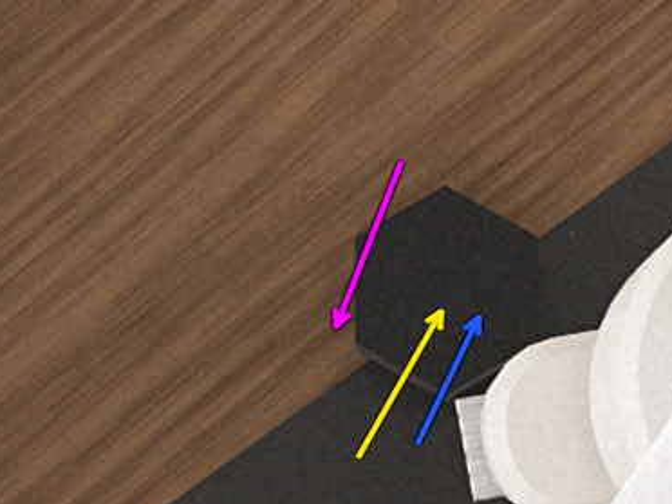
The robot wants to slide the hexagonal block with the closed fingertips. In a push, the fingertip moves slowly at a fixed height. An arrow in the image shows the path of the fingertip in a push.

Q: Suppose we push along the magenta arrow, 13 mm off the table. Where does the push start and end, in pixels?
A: From (400, 163) to (336, 325)

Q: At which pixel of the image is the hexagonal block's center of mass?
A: (445, 296)

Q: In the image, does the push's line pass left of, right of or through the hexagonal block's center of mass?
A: Left of it

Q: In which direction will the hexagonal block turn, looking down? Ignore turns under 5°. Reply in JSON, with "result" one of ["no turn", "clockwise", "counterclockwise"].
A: {"result": "counterclockwise"}
